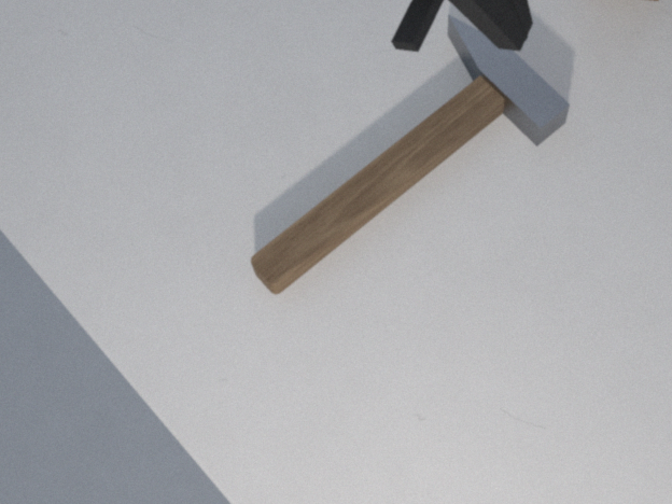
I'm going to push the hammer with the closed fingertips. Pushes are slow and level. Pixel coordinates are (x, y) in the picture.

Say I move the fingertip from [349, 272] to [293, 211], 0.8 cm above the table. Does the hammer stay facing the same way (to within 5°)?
No
